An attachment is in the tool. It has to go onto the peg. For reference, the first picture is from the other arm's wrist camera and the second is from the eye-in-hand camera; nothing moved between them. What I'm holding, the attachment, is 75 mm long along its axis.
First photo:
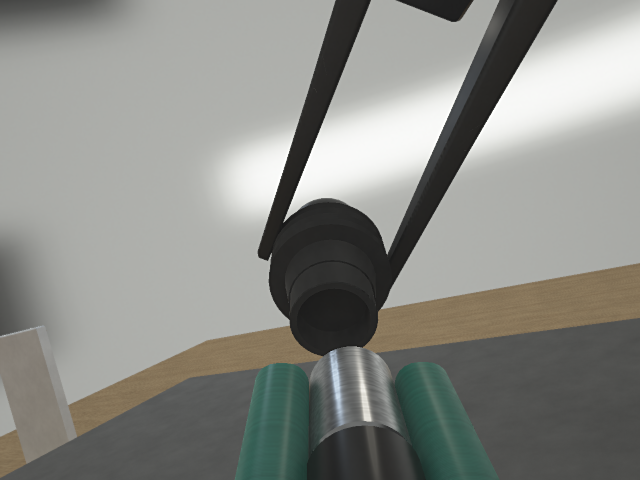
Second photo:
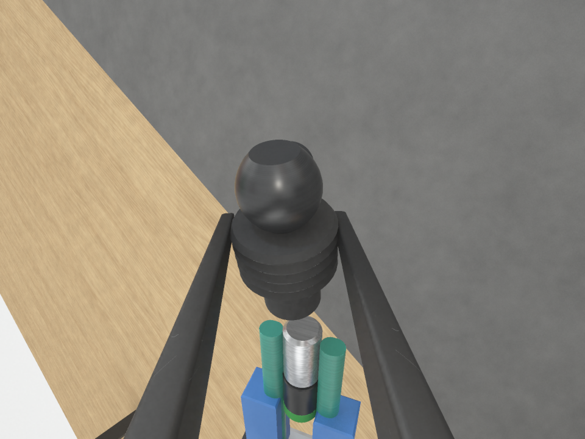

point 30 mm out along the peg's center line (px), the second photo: (303, 283)
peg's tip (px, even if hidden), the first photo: (350, 381)
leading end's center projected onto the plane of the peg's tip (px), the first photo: (337, 360)
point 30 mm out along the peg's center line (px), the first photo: (343, 333)
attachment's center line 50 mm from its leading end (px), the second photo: (282, 212)

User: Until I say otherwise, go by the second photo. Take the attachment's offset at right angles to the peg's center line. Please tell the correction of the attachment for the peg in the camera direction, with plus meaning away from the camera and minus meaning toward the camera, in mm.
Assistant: +4.4 mm

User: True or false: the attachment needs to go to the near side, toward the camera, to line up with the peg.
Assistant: False
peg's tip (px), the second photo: (302, 327)

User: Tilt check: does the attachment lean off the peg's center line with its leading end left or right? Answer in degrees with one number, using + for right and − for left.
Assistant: 4

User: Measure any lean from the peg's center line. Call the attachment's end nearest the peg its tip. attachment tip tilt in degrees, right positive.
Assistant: 4

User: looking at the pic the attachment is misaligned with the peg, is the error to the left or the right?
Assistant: to the left
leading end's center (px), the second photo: (292, 296)

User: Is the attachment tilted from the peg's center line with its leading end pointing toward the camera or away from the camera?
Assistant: away

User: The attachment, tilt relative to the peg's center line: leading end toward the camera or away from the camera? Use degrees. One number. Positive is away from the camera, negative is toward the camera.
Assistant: 10
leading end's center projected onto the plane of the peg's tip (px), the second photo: (292, 334)
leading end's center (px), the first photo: (333, 321)
